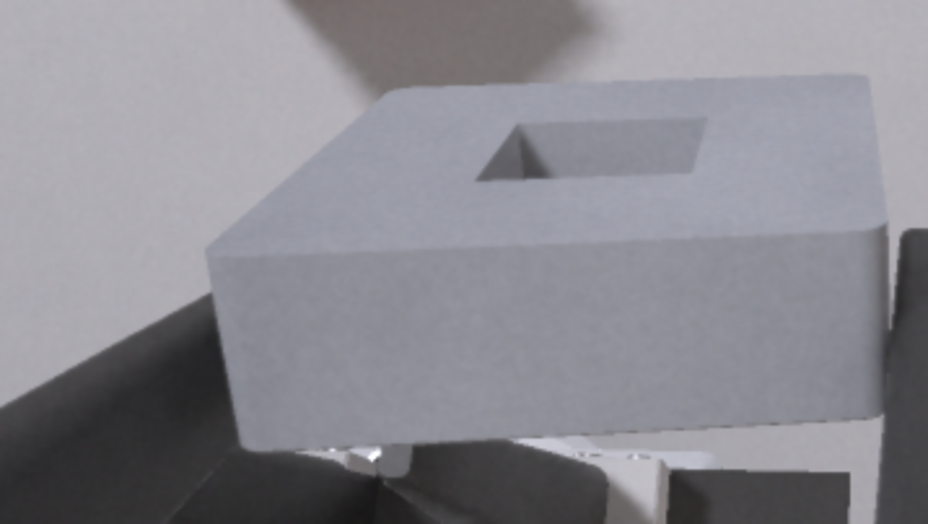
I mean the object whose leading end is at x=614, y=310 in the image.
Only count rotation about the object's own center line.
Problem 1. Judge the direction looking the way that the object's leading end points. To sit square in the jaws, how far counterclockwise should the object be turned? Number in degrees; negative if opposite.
-4
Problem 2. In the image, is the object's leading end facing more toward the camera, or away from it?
Away
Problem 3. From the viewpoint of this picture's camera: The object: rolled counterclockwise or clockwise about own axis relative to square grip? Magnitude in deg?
4 deg counterclockwise
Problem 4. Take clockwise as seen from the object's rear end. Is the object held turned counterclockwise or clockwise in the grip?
Counterclockwise
